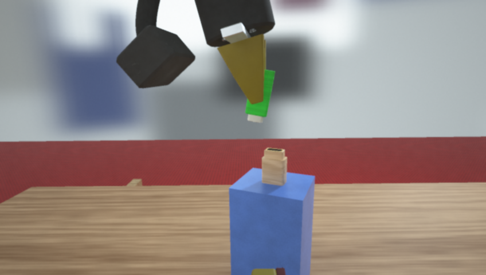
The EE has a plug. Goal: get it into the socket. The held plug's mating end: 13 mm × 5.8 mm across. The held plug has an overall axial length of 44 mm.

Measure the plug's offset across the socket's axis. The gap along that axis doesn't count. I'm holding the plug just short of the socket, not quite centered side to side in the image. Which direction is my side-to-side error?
Leftward.

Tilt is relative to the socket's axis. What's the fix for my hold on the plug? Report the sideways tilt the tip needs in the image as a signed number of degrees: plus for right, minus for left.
10°
